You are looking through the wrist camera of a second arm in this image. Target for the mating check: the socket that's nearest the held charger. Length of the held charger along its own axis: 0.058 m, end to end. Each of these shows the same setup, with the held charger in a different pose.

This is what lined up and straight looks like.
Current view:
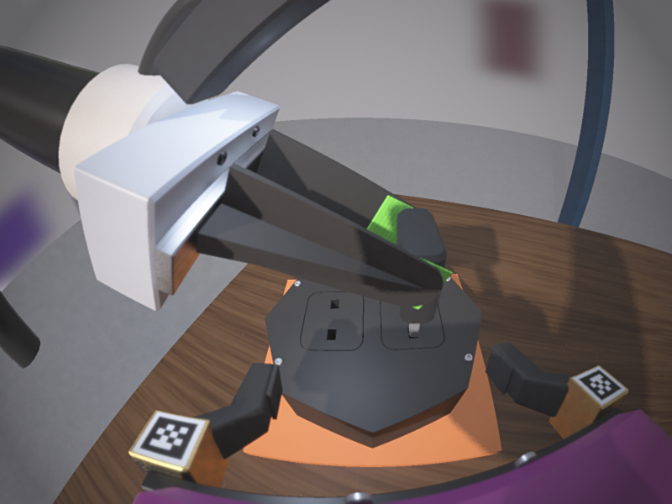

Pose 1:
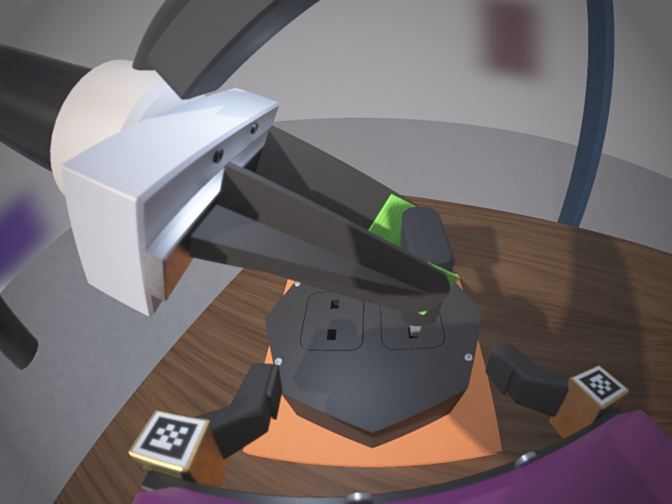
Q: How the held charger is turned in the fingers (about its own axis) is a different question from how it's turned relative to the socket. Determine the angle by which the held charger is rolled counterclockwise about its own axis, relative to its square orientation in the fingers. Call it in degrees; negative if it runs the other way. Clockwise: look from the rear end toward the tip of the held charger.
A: 0

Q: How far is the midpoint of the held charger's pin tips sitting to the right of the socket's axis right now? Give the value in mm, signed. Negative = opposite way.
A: 0.4

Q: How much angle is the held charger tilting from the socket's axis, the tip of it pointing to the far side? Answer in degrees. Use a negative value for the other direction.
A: 5

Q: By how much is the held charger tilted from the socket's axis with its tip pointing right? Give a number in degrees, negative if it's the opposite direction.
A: -2
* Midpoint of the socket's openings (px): x=410, y=316

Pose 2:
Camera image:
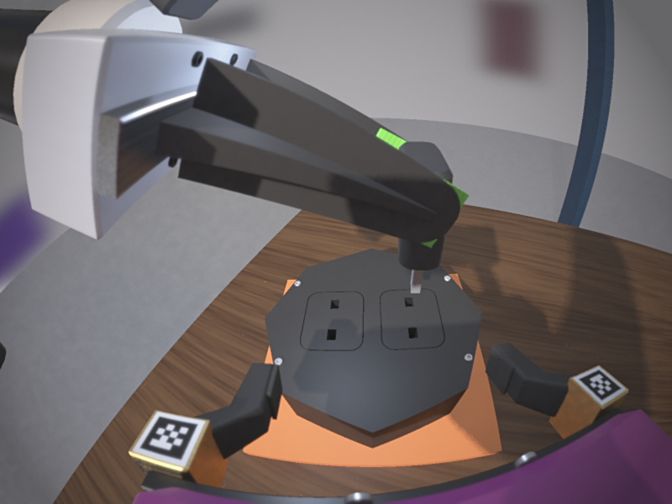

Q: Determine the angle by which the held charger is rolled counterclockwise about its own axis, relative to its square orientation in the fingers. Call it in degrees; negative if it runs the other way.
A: -11

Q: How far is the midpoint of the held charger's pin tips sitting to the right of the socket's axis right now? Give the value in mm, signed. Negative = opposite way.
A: -1.2

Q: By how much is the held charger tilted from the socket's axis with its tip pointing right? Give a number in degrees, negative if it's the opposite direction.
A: -1
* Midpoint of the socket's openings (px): x=410, y=316

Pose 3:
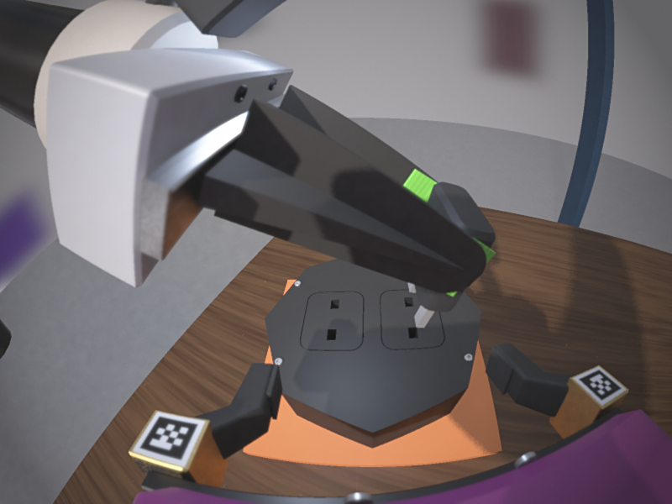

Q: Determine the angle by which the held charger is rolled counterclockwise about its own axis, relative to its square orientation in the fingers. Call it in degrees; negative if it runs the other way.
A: 0

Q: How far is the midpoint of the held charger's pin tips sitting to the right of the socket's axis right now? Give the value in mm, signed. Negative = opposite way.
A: 1.4

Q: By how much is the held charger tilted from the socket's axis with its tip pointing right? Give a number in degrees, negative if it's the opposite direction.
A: -15
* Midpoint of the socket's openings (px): x=410, y=316

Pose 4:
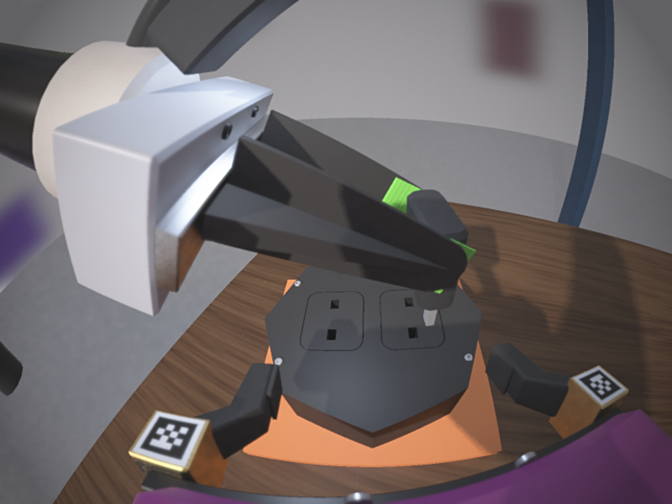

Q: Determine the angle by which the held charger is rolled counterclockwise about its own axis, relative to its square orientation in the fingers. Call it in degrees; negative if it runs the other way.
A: 0

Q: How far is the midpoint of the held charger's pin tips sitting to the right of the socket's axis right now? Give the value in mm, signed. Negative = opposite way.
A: 5.7

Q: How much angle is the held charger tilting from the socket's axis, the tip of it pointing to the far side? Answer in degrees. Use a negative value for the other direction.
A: 0

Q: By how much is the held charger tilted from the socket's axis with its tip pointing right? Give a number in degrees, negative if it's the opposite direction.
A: 0
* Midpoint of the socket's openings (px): x=410, y=316

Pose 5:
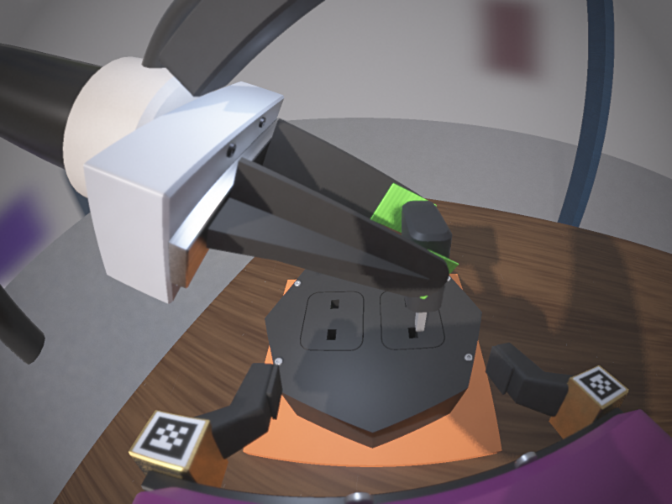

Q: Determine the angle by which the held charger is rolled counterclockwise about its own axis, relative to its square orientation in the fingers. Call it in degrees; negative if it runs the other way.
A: 0

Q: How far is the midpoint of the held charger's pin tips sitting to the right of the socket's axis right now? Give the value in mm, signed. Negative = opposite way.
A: 2.8

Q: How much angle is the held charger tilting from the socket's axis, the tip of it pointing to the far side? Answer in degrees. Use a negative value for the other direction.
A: -7

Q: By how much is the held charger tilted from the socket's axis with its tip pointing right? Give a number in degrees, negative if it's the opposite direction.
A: 1
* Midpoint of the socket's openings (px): x=410, y=316

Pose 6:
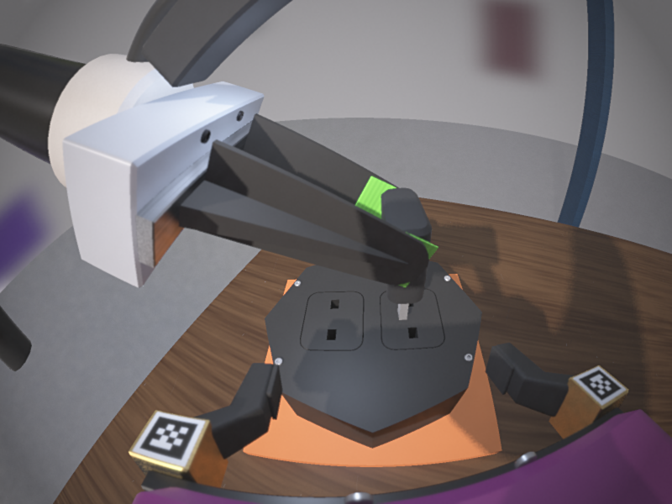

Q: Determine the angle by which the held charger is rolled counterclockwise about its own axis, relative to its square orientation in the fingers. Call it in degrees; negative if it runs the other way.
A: 0

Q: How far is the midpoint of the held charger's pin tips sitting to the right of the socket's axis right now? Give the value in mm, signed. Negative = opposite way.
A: -7.3

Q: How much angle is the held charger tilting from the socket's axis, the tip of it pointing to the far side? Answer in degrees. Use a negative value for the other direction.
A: 0

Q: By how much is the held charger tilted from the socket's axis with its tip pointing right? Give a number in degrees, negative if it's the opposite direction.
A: 0
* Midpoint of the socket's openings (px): x=410, y=316

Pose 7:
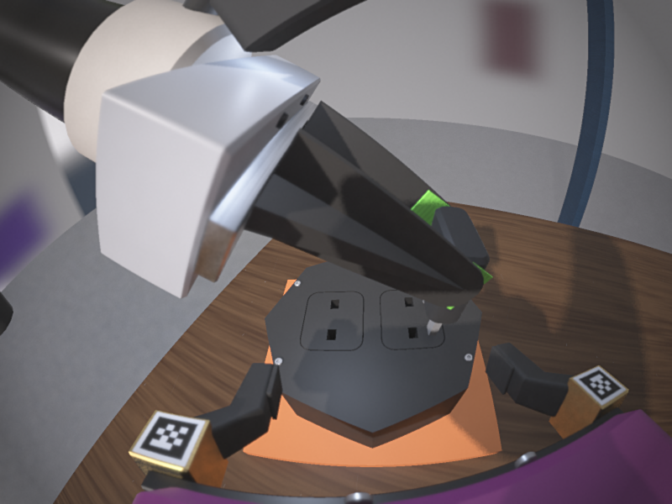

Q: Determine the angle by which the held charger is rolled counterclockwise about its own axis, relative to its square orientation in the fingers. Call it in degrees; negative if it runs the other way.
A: 0

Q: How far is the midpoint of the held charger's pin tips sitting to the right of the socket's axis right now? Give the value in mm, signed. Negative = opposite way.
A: 9.4

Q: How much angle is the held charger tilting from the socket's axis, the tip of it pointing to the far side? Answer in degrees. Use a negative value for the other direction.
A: 0

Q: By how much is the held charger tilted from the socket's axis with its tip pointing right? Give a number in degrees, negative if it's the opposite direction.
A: -8
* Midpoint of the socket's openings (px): x=410, y=316
